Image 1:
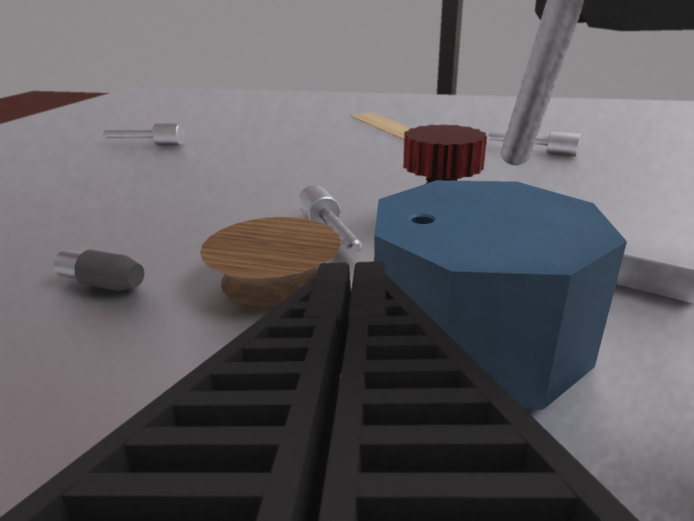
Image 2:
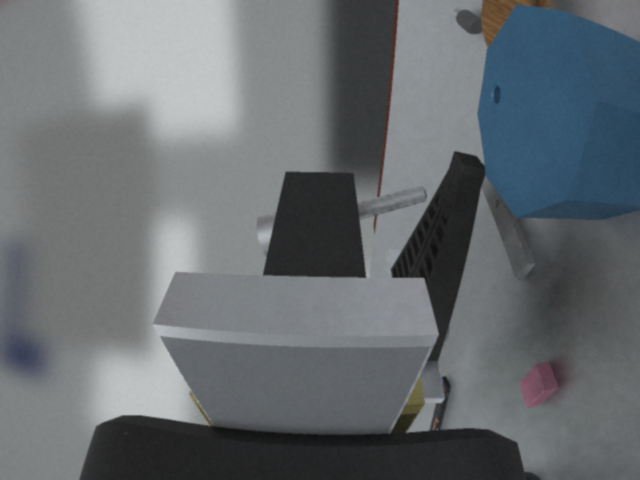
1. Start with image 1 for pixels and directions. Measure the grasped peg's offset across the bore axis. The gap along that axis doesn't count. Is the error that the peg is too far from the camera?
No
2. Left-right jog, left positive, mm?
21.5 mm
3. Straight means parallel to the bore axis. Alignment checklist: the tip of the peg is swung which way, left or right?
left
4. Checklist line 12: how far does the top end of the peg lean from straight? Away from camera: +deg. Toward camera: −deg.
-14°
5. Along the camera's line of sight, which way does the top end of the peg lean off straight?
Toward the camera
